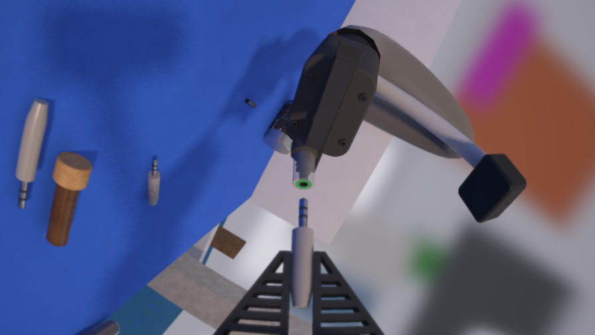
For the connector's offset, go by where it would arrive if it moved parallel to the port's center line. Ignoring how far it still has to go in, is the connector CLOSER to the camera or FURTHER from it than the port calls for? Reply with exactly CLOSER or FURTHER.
CLOSER
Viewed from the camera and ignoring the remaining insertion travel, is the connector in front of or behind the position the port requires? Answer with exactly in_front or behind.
in_front
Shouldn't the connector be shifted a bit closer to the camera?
No
